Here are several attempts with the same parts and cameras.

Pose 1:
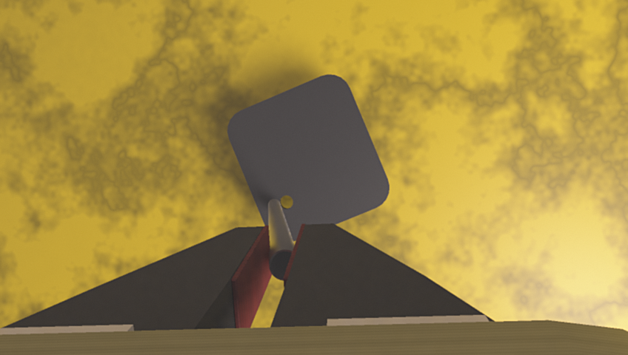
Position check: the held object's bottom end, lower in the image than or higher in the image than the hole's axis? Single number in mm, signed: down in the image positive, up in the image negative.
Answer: 1.3
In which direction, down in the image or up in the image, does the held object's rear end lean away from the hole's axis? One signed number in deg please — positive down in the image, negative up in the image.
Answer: 0
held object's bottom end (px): (274, 204)
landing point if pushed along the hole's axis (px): (274, 204)
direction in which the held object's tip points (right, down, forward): [-0.09, -0.02, 1.00]
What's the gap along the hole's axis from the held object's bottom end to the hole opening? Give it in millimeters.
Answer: Hard to tell from nearly end-on: probably 0 to 16 mm. A look from the side would settle it.

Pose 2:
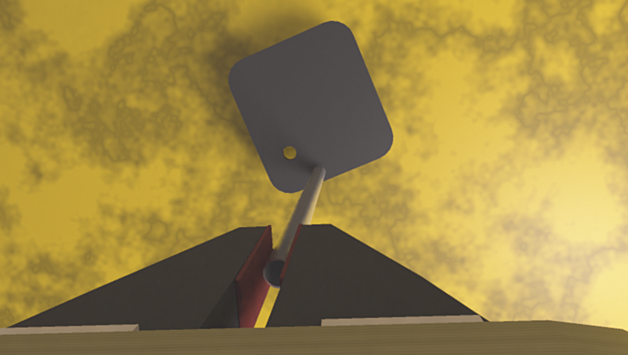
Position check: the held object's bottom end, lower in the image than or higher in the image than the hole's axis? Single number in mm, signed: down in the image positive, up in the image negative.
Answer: 9.1
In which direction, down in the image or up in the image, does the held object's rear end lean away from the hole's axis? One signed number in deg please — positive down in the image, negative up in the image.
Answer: 0
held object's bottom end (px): (319, 171)
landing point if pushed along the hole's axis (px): (319, 171)
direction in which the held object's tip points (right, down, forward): [0.06, -0.13, 0.99]
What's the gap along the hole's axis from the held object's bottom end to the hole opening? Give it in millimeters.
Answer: Hard to tell from nearly end-on: probably 0 to 15 mm. A look from the side would settle it.

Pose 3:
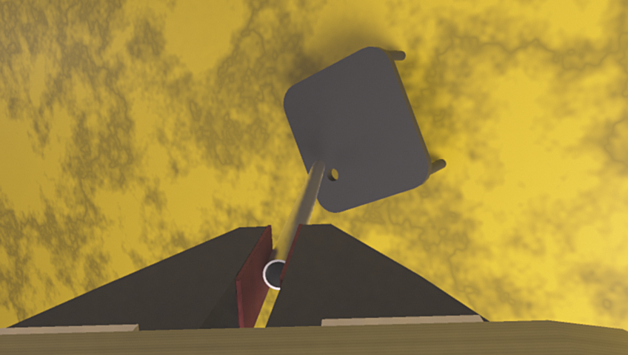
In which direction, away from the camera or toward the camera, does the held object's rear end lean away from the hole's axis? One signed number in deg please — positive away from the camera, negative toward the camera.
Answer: -28
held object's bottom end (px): (319, 165)
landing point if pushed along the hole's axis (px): (330, 162)
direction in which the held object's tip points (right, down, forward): [0.06, -0.16, 0.99]
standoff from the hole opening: 11.3 mm

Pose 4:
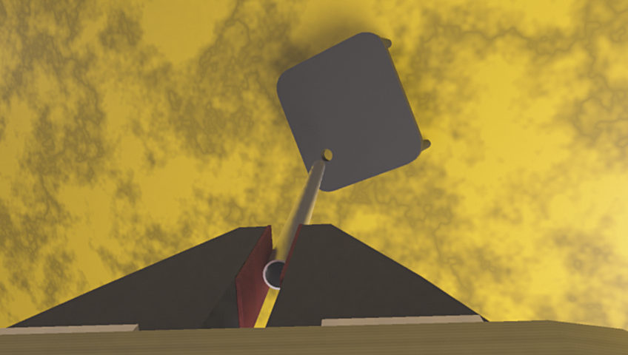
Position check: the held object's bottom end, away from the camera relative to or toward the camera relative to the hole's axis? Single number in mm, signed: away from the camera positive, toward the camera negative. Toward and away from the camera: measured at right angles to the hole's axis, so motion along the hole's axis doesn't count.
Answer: -4.8
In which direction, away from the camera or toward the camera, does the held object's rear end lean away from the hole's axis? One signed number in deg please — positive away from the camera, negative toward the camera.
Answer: -20
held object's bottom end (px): (319, 165)
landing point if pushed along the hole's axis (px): (336, 159)
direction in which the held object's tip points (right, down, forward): [0.06, -0.16, 0.99]
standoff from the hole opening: 23.0 mm

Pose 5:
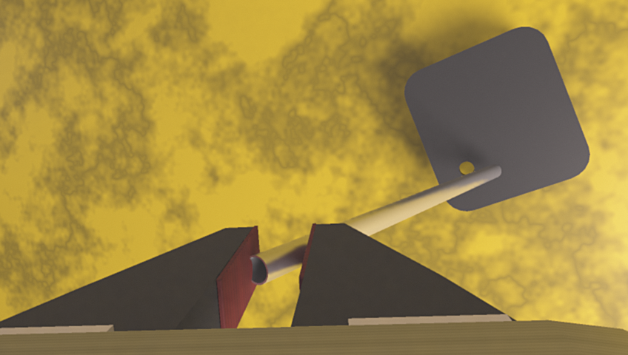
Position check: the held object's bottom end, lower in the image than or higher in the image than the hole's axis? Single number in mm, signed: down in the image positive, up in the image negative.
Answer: -0.7
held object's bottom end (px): (494, 170)
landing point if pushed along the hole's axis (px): (494, 168)
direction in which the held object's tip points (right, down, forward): [0.58, -0.13, 0.80]
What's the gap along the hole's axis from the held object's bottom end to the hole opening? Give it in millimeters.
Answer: Hard to tell from nearly end-on: probably 0 to 23 mm. A look from the side would settle it.

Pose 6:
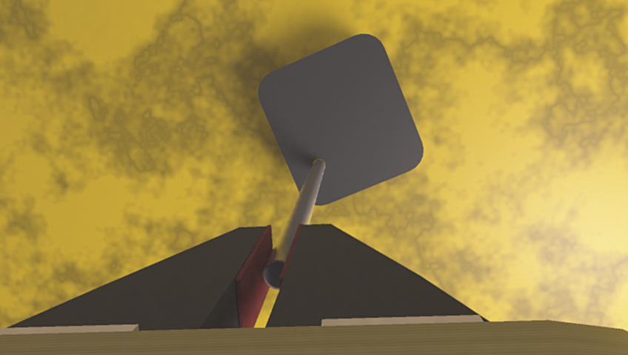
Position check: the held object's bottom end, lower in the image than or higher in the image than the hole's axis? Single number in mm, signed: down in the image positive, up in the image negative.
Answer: 0.0
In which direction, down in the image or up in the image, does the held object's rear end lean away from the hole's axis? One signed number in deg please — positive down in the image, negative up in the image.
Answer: 0
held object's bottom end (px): (319, 165)
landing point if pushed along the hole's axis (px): (319, 165)
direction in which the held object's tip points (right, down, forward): [0.06, -0.16, 0.99]
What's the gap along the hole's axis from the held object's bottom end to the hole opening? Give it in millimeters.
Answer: Hard to tell from nearly end-on: probably 0 to 15 mm. A look from the side would settle it.

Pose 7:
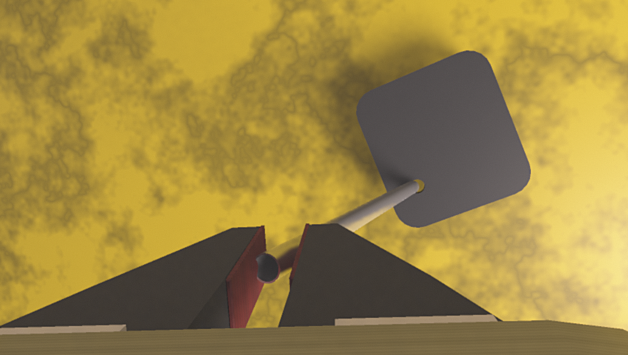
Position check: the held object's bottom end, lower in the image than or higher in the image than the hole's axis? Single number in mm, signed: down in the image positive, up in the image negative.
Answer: 0.2
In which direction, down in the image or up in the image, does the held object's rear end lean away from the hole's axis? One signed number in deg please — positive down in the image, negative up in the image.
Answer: -2
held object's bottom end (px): (412, 186)
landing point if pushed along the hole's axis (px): (412, 186)
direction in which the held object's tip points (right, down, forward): [0.36, -0.08, 0.93]
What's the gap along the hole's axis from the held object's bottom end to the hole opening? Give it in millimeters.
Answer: Hard to tell from nearly end-on: probably 0 to 15 mm. A look from the side would settle it.

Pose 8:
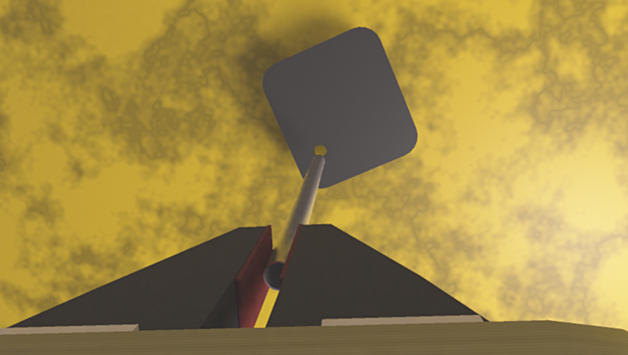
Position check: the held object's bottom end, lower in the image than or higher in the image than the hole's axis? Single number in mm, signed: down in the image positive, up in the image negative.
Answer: 2.2
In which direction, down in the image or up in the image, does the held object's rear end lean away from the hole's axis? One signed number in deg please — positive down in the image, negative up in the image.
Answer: 0
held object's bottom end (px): (318, 160)
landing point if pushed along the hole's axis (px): (320, 155)
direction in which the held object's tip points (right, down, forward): [0.06, -0.17, 0.98]
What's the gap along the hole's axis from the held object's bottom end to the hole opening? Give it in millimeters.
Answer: Hard to tell from nearly end-on: probably 7 to 34 mm. A look from the side would settle it.
